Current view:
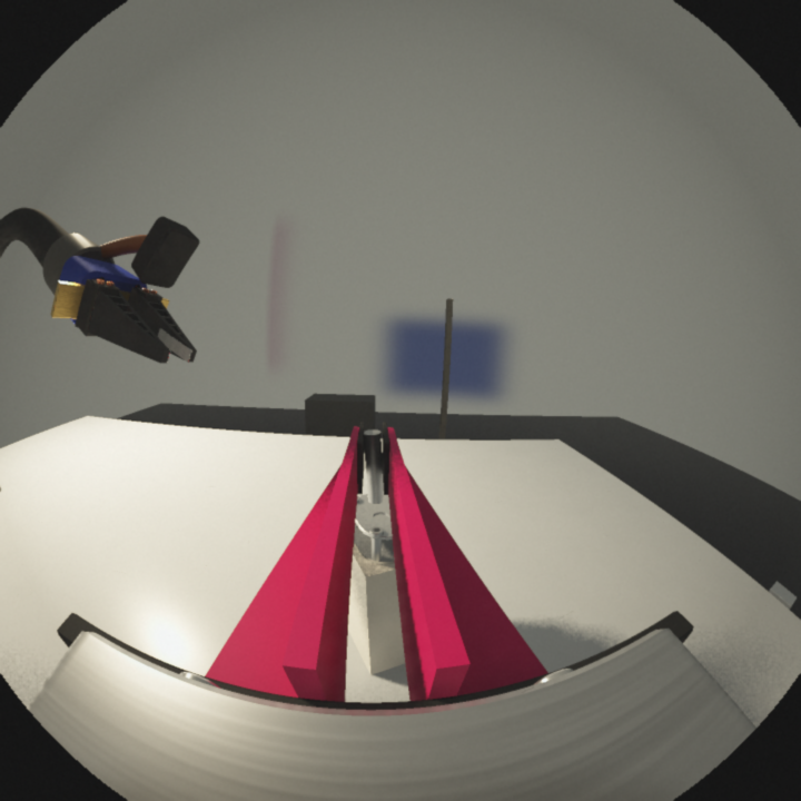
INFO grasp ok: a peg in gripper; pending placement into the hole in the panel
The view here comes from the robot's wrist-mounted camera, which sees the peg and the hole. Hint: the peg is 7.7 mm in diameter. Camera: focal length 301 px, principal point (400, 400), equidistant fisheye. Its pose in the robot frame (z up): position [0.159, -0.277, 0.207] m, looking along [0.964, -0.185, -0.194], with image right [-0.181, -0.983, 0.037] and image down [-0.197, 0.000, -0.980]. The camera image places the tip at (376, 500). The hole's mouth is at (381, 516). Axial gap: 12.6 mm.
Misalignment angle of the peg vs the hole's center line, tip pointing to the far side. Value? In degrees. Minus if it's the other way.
0
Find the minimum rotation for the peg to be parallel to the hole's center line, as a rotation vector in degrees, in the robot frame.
[4, 0, 0]
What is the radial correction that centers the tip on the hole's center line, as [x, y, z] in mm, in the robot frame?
[4.9, -3.0, 0.0]
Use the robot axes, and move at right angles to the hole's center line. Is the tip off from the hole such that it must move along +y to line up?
No
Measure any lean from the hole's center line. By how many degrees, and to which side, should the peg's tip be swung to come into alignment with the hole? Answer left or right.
4 degrees, left
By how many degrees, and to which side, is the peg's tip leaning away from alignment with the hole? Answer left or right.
4 degrees, right
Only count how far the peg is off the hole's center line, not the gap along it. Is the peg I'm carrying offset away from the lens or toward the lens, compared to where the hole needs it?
It's offset toward the lens.
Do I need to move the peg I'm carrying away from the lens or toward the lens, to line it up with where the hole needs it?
I need to move it away from the lens.
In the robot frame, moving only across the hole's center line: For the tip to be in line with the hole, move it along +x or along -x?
+x
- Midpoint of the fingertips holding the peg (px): (373, 444)
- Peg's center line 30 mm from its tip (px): (372, 440)
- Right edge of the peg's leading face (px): (384, 499)
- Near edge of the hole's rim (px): (381, 520)
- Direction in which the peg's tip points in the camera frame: [0.03, 0.98, 0.20]
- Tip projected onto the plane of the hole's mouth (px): (376, 521)
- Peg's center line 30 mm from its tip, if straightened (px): (376, 440)
